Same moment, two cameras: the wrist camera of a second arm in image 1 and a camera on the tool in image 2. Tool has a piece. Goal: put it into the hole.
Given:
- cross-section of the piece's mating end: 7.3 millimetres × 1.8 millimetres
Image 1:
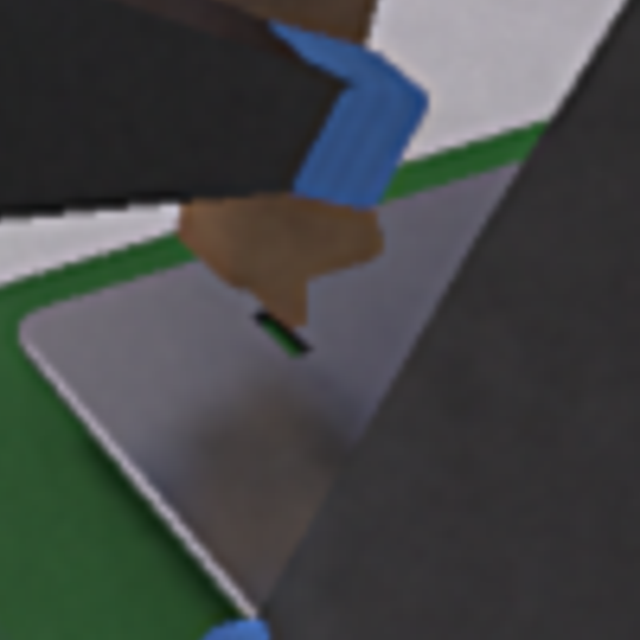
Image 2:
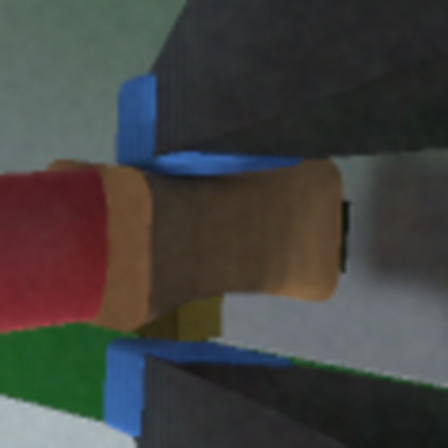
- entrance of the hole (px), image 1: (281, 332)
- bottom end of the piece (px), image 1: (278, 309)
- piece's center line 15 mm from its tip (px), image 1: (279, 152)
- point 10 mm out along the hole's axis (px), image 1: (284, 234)
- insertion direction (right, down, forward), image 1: [0.04, 0.71, 0.70]
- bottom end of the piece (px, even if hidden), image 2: (327, 219)
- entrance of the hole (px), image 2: (340, 235)
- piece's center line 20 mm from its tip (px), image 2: (193, 233)
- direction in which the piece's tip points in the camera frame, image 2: [0.77, -0.08, 0.63]
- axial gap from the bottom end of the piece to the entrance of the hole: 4.1 mm
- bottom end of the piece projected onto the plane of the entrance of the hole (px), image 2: (352, 218)
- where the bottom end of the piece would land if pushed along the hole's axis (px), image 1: (277, 348)
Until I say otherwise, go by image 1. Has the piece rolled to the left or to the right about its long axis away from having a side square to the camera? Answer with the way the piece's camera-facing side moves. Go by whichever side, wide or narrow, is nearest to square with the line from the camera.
right
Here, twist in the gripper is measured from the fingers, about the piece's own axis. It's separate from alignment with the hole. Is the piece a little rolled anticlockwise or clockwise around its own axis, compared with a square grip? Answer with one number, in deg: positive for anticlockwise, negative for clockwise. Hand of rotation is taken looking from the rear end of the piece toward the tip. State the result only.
-5
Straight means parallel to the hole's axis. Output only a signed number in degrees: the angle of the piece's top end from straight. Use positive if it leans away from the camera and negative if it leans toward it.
3
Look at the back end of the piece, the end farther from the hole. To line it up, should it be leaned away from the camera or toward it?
Toward it
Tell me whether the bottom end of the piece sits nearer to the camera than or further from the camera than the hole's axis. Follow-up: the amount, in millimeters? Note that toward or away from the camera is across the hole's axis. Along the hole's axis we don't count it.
2.4 mm nearer
